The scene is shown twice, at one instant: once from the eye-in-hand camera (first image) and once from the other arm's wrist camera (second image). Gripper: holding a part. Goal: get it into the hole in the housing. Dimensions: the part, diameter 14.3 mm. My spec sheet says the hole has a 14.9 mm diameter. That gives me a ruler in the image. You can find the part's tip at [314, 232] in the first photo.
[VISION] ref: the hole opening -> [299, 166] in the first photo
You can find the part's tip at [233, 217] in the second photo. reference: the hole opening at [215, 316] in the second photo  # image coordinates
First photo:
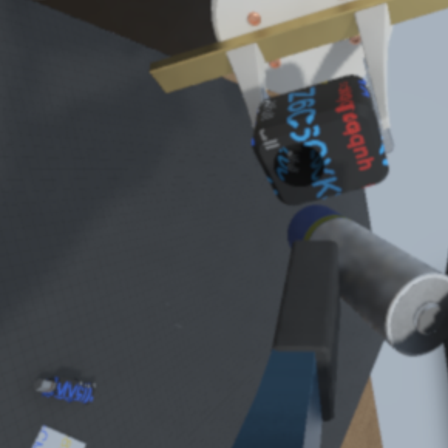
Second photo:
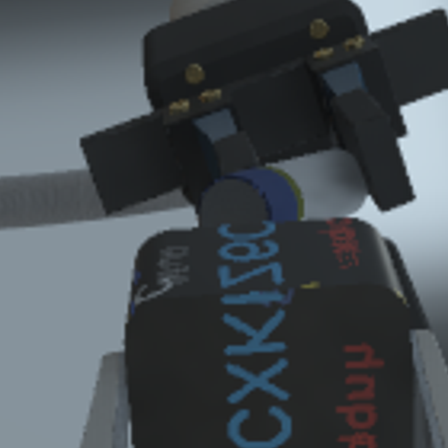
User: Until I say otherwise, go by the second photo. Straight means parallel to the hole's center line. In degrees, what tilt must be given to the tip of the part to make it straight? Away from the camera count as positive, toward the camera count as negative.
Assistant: +17°
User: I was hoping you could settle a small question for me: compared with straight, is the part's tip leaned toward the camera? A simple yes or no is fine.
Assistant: Yes
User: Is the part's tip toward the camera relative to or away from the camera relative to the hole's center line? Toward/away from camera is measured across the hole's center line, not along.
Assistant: Toward
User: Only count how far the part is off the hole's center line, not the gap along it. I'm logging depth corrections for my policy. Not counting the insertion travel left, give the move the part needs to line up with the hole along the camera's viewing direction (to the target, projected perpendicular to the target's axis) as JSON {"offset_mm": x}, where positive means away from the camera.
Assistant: {"offset_mm": 2.8}
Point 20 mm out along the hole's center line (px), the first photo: [298, 209]
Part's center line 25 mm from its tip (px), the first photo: [357, 264]
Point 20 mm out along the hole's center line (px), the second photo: [215, 252]
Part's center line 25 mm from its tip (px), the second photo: [291, 198]
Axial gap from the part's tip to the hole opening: 27.0 mm
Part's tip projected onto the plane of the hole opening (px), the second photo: [237, 298]
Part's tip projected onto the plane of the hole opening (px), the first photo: [313, 170]
